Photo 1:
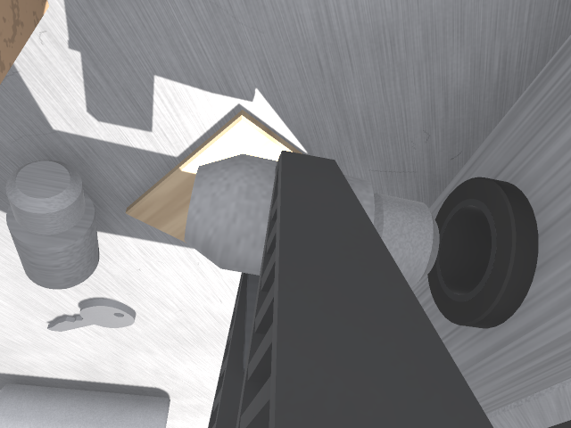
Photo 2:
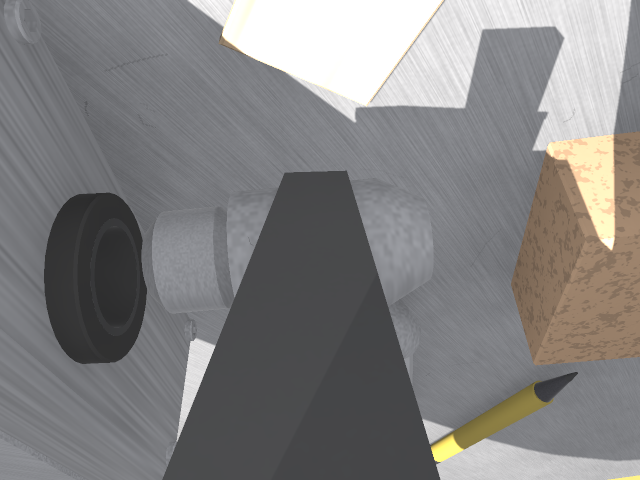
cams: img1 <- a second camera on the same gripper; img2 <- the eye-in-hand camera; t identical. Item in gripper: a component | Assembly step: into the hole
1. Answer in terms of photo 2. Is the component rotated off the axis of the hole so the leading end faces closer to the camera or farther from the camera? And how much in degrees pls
Closer, 1°

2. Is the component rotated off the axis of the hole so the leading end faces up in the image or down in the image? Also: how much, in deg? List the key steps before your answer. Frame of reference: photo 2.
Leading end at (154, 263)
30 mm back along its center line: (339, 246)
If it were straight, that would be at (339, 254)
The difference has a component of 8.6 px up in the image
At about 6.22 px/mm, that's 8.6 / 6.22 = 1.4 mm
Its rear end leans asin(1.4 / 30) = 3° that way, so its leading end points down in the image
=> Down, 3°

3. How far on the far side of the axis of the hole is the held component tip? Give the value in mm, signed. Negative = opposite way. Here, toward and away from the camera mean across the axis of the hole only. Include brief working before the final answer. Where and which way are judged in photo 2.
Photo 2: leading end at (154, 263), hole at (117, 276)
Photo 1: leading end at (424, 247), hole at (463, 249)
Let g be the gap along the axis, d the offset away from photo 2's camera, and s the offset downward in photo 2
s ≈ -1.8 mm
In photo 2 it looks 5.6 mm out along the axis: 0.92 g + 0.39 d = 5.6
In photo 1 it looks 0.8 mm across the axis (down is positive): -0.95 d + 0.31 s = 0.8
Solving: g = 6.7 mm, d = -1.4 mm
=> -1.4
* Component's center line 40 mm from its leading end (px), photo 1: (213, 207)
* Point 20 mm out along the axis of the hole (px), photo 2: (238, 270)
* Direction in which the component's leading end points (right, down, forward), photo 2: [-1.00, 0.09, 0.02]
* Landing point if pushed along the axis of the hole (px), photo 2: (113, 265)
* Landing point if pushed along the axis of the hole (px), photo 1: (456, 252)
